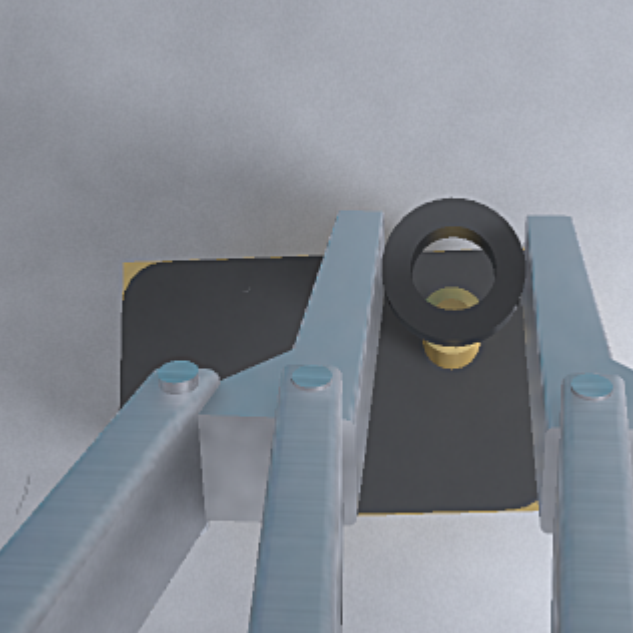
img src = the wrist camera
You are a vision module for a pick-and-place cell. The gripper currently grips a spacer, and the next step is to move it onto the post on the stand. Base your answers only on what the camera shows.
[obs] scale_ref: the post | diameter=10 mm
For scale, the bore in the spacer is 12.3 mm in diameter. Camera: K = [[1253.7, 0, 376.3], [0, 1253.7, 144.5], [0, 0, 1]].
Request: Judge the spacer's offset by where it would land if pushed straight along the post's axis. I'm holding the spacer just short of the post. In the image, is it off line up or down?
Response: up
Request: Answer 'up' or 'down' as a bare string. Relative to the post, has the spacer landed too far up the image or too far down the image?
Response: up
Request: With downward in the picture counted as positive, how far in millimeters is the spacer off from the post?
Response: -6 mm
